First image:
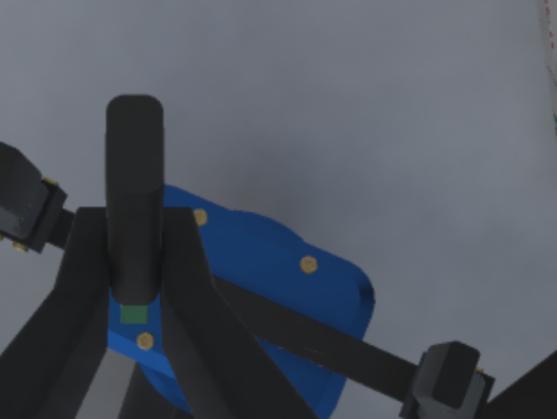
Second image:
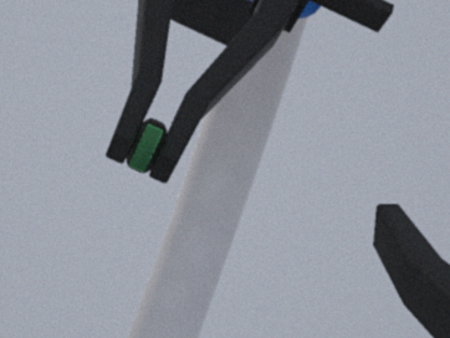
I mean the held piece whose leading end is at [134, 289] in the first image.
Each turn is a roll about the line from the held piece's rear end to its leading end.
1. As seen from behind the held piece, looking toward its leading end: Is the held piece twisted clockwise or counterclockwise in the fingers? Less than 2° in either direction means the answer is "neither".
neither
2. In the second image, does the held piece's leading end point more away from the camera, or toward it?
toward
